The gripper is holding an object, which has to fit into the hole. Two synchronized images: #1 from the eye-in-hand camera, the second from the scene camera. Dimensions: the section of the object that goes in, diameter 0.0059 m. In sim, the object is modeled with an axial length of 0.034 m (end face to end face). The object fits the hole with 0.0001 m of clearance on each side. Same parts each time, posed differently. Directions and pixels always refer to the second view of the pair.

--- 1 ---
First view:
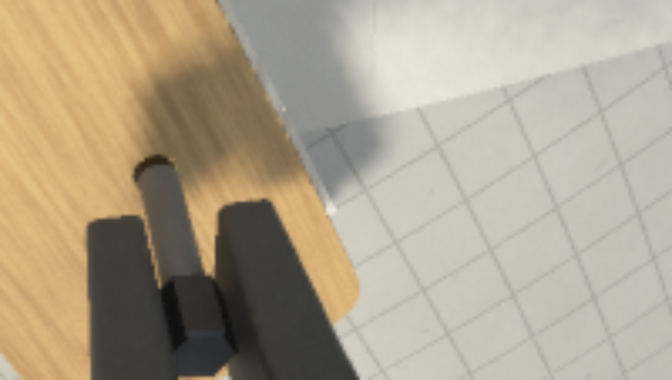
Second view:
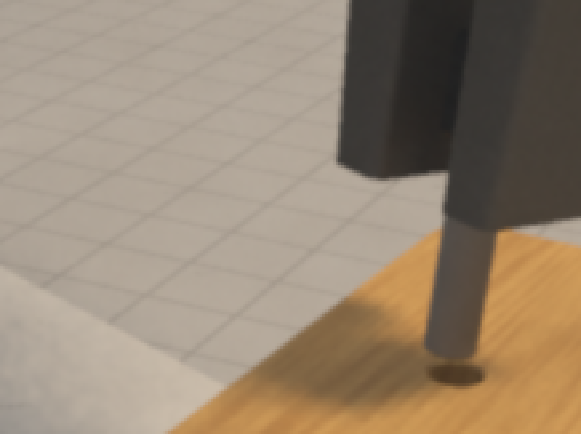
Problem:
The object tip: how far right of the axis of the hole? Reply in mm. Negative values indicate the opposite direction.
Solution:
-1
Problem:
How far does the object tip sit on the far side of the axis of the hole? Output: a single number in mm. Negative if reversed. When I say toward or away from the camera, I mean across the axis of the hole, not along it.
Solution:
-1
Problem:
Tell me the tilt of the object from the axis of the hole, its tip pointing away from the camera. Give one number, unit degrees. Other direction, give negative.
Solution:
-3
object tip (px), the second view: x=449, y=351
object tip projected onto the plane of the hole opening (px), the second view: x=446, y=376
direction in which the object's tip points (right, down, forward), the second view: [-0.12, 0.89, 0.43]
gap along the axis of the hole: 3 mm

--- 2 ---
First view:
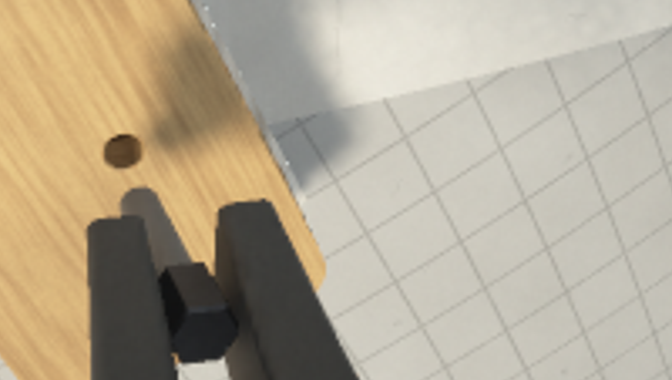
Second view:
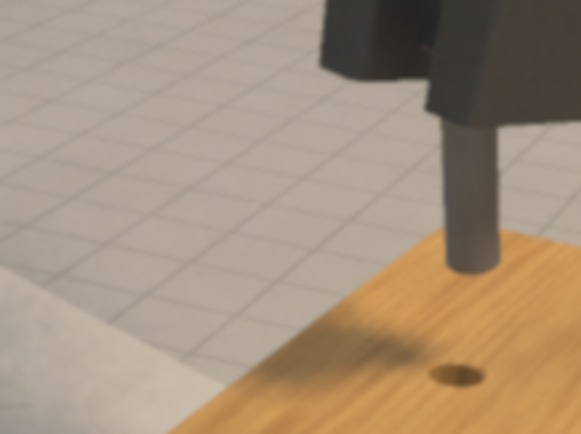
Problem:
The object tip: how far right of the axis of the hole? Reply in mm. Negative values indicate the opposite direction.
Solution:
1
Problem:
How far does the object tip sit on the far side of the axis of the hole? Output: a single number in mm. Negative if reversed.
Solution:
1
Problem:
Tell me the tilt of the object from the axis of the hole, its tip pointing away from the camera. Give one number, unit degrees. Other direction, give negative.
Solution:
-1
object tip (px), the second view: x=473, y=266
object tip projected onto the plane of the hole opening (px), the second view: x=462, y=369
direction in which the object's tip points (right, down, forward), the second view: [0.07, 0.89, 0.46]
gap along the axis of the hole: 12 mm

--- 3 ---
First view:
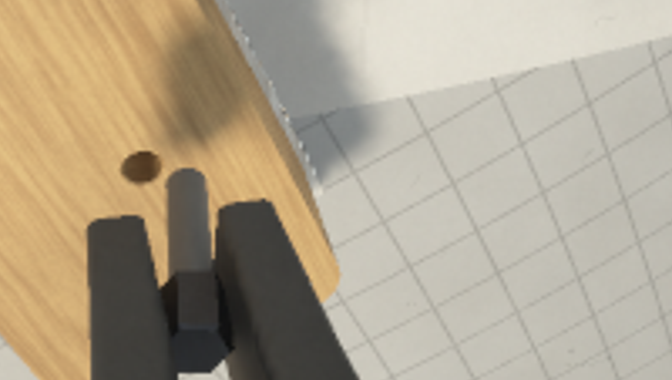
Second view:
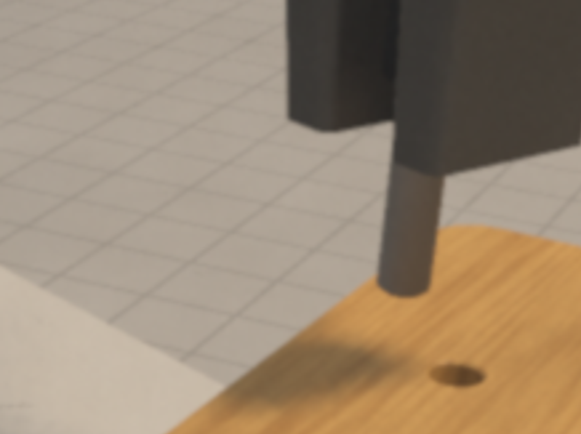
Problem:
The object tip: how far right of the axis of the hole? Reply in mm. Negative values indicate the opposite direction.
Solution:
-7
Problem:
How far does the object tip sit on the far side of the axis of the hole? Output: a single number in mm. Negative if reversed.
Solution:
1
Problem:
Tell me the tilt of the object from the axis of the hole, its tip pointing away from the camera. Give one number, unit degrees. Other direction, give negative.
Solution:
6
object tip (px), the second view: x=402, y=286
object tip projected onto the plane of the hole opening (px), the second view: x=396, y=364
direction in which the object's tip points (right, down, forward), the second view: [-0.08, 0.81, 0.58]
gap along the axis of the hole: 9 mm

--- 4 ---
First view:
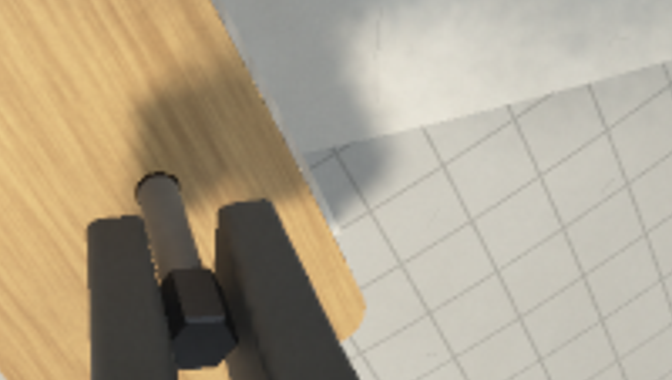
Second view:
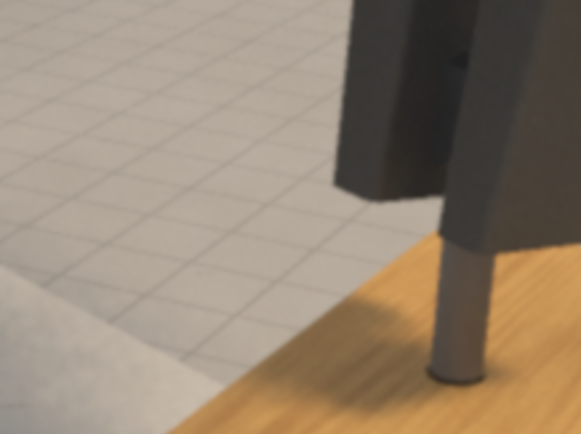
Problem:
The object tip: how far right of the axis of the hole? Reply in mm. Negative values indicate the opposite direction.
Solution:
0
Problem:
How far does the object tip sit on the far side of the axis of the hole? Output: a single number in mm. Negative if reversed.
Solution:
0
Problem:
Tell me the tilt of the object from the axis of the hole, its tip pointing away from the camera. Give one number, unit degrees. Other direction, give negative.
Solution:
0
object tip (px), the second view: x=456, y=372
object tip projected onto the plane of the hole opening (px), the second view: x=456, y=373
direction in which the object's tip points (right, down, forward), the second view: [-0.05, 0.88, 0.48]
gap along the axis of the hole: 0 mm
